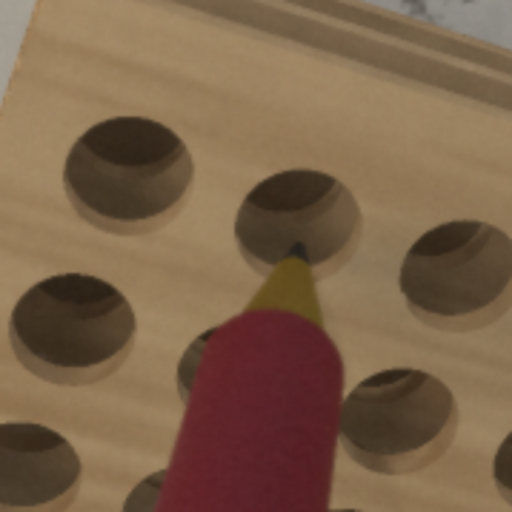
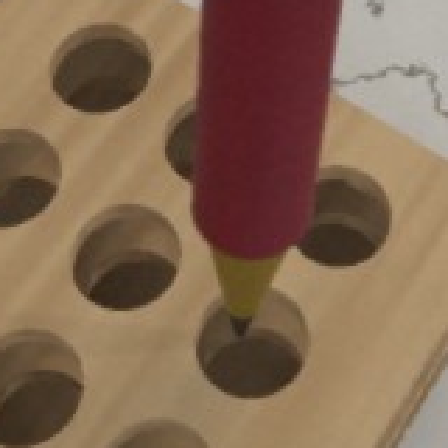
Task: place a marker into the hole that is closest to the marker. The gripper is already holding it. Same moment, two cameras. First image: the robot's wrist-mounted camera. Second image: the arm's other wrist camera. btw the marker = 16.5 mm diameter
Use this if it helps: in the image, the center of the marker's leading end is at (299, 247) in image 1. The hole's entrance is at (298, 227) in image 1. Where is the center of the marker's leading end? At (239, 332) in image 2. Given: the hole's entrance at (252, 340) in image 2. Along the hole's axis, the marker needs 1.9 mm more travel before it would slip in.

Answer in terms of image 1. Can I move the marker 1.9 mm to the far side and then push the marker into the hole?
Not yet. That move goes the wrong way. Tilt the marker's rear end 10° right and 3° to the far side, pivoting on its leading end. Shift the marker 1.9 mm to the near side. Then guide it straight in.
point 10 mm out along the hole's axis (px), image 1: (305, 262)
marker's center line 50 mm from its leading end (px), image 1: (253, 460)
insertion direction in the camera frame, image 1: [-0.07, -0.28, 0.96]
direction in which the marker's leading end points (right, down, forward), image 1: [0.11, -0.27, 0.96]
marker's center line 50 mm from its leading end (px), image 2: (259, 129)
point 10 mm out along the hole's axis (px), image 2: (251, 316)
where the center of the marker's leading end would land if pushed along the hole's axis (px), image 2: (240, 337)
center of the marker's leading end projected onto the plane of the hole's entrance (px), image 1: (298, 240)
